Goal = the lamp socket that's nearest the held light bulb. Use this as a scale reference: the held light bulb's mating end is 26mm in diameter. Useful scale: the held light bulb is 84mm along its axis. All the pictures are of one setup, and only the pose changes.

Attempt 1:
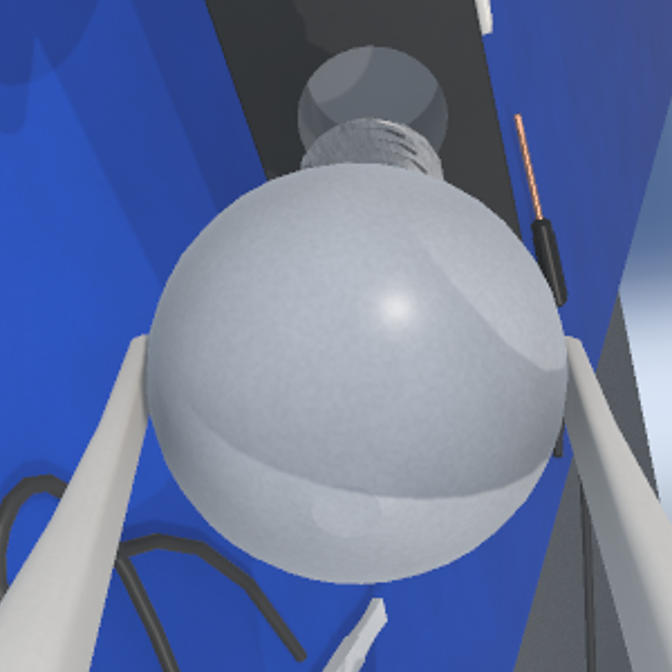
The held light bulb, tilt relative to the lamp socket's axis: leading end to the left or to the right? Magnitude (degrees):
right, 1.5 degrees
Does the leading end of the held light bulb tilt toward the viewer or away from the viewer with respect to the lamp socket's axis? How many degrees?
away, 1.8 degrees
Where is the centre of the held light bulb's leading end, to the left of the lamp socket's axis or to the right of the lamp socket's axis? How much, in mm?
0 mm
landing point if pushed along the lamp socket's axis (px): [371, 146]

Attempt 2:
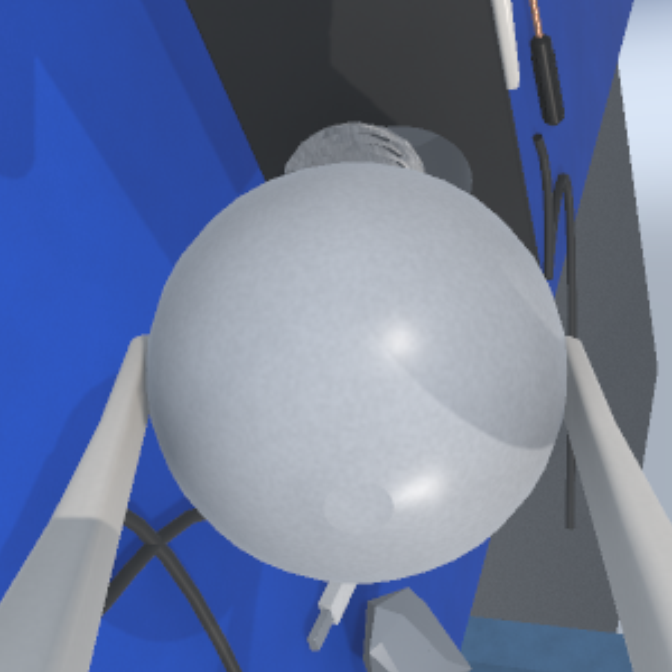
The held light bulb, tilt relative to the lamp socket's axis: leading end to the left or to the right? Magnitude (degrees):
left, 0.6 degrees
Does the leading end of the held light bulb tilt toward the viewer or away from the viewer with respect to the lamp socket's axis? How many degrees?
away, 19.0 degrees
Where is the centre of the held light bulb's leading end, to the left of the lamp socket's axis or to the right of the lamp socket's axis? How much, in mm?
left, 7 mm
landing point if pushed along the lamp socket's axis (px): [354, 166]
